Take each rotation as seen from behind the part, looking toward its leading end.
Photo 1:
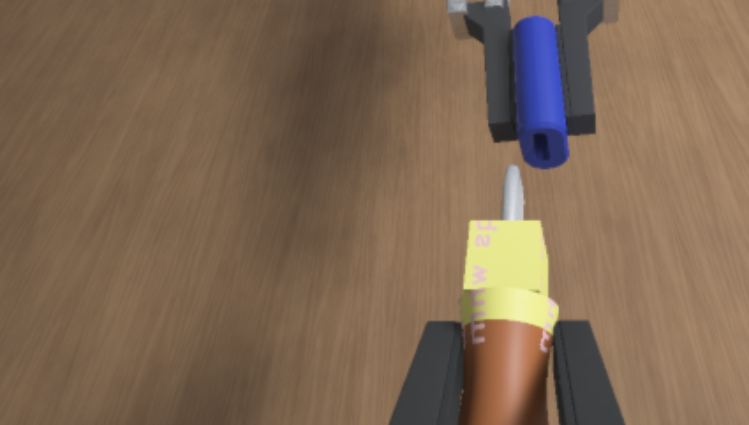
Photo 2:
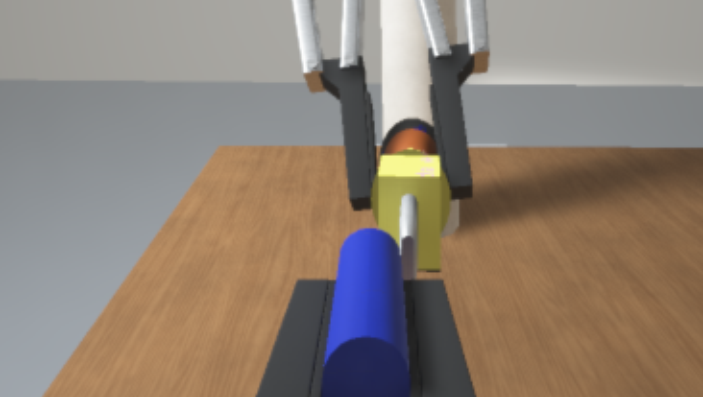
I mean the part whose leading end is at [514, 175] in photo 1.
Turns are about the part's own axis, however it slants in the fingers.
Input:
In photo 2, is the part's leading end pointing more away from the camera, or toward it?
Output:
toward
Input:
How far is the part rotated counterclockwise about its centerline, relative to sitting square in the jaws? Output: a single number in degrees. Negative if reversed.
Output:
+6
